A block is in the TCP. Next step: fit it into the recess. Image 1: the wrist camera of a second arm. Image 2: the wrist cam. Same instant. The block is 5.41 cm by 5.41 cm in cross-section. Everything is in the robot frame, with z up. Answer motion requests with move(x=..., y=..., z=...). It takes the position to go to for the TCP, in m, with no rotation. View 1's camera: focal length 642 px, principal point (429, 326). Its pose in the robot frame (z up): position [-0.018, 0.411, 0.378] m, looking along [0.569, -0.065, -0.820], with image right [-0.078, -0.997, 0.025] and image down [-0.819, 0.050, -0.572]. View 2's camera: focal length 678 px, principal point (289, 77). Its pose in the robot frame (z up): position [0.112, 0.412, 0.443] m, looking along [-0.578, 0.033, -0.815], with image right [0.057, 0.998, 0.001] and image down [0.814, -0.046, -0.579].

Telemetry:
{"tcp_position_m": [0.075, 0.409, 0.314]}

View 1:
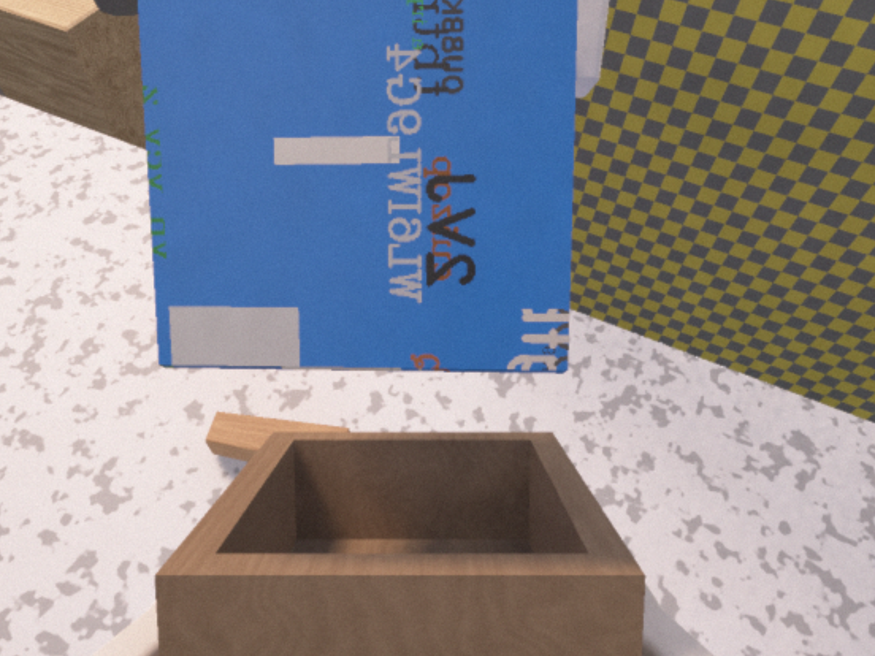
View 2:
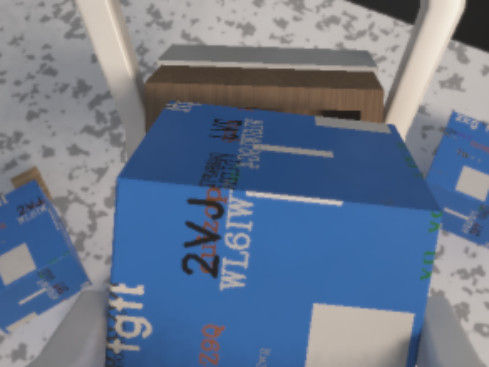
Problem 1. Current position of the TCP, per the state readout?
[0.075, 0.409, 0.314]
